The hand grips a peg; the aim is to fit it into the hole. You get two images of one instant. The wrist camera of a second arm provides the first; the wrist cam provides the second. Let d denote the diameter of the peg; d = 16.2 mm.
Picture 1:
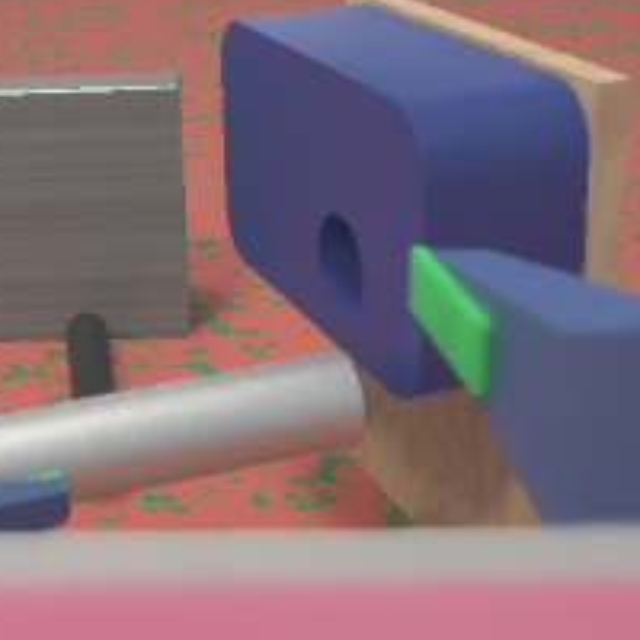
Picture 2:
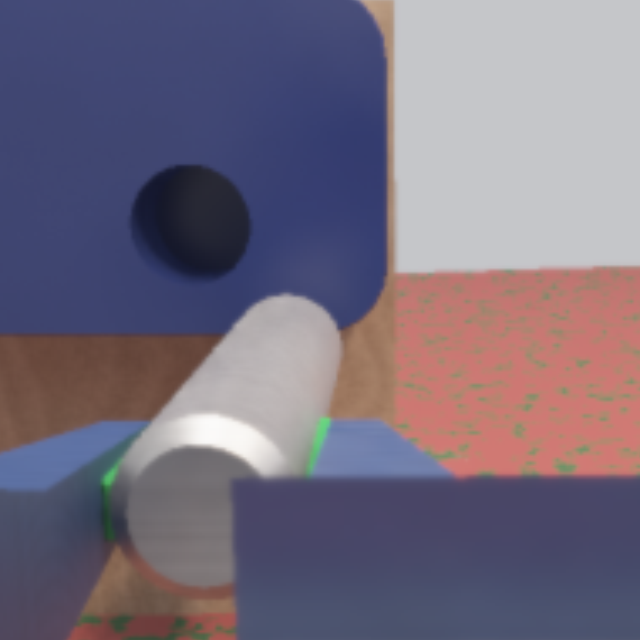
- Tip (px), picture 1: (354, 395)
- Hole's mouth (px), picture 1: (340, 264)
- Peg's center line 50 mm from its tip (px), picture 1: (68, 453)
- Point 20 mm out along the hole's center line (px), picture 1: (233, 282)
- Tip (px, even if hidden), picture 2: (288, 347)
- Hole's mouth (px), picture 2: (190, 225)
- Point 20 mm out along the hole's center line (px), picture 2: (166, 235)
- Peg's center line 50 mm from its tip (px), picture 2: (248, 425)
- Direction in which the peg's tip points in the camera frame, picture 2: [0.00, -0.20, 0.98]
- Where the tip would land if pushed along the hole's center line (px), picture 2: (290, 342)
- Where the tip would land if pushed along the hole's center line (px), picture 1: (377, 391)
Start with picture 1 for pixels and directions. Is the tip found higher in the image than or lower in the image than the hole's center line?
Lower
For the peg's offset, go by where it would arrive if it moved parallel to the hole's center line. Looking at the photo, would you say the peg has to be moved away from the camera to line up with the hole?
Yes
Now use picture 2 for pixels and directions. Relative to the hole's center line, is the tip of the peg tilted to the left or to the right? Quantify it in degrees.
Right, 0.3 deg
